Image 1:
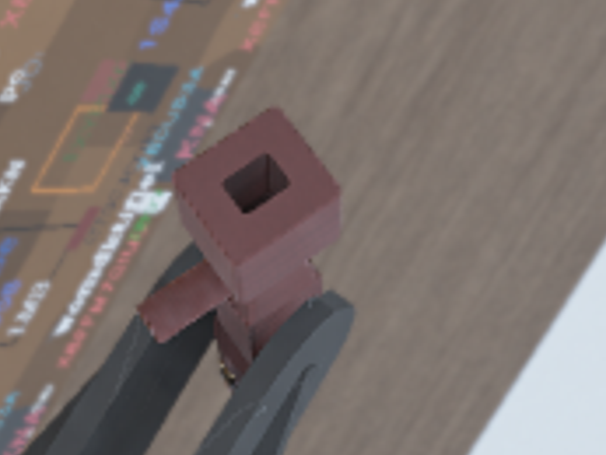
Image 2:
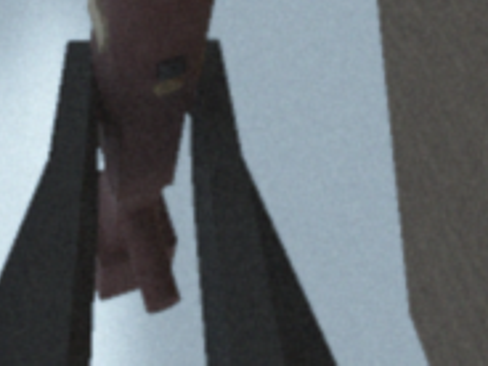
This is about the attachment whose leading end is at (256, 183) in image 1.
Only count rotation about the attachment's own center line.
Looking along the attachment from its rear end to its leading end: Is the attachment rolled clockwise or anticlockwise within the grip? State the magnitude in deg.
17° anticlockwise

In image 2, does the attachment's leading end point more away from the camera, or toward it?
Away
